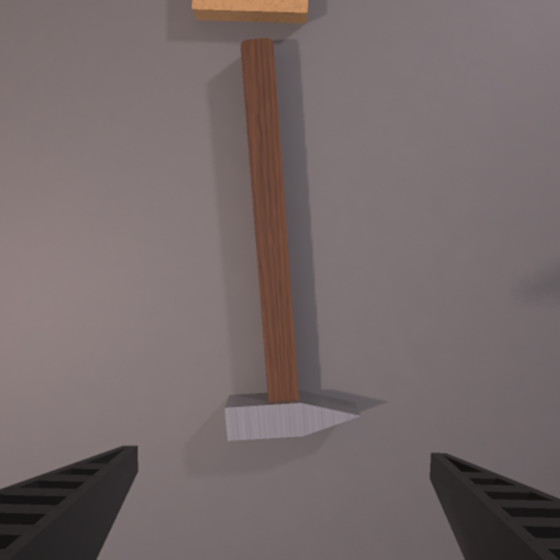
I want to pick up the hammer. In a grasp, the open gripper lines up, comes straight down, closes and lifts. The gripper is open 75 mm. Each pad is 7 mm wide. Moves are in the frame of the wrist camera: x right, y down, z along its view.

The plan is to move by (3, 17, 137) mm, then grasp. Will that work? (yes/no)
no
